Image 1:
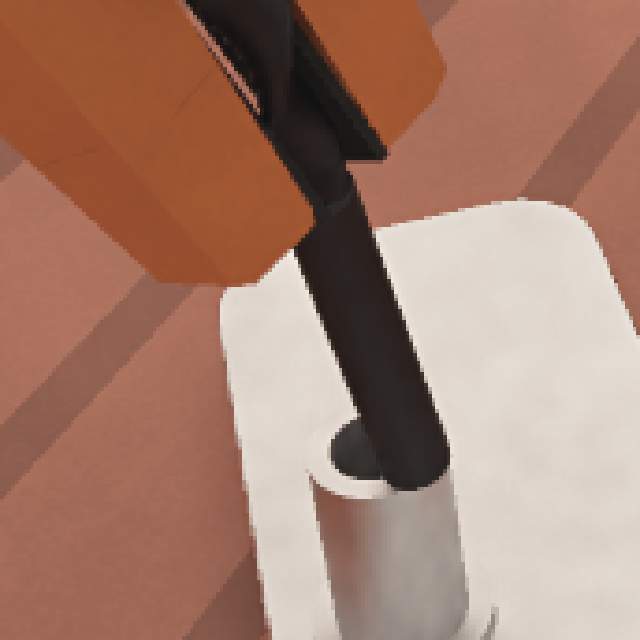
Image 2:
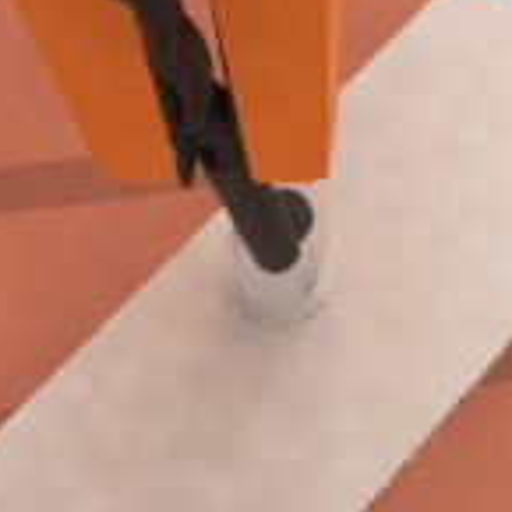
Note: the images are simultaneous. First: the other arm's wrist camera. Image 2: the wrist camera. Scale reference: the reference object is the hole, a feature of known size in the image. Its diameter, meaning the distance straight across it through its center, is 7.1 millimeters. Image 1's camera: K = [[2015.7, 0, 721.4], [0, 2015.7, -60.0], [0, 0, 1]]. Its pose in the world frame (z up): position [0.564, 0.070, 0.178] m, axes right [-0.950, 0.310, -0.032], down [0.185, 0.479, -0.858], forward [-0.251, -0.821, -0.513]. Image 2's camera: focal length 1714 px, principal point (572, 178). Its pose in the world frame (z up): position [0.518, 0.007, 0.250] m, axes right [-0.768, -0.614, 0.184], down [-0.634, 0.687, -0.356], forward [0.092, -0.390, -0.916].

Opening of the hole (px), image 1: (376, 445)
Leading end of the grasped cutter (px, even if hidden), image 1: (417, 464)
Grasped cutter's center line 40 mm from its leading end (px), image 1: (270, 74)
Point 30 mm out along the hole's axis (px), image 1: (323, 120)
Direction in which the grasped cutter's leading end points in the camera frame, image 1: [0.13, 0.76, 0.64]
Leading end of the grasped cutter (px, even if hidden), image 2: (277, 252)
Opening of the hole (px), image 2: (281, 217)
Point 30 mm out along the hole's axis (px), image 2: (290, 111)
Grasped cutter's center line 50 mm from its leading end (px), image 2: (179, 60)
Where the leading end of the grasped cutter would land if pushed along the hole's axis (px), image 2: (276, 253)
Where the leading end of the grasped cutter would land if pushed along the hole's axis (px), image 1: (418, 469)
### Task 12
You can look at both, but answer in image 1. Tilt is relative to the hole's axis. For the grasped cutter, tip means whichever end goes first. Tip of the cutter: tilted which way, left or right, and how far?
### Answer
8° to the right
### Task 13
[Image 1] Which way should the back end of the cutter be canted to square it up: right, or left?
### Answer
It should be canted right.
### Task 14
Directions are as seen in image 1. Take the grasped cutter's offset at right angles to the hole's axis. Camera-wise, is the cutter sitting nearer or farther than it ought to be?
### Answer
nearer
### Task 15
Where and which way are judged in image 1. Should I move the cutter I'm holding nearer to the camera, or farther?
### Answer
I should move it farther.
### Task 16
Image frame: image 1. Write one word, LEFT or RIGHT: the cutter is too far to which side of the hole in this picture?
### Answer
RIGHT
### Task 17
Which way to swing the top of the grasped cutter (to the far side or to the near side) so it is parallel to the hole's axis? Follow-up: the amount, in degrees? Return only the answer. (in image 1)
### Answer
Far side, 7°
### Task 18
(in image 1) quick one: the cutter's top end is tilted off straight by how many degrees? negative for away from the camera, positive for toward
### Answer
+7°
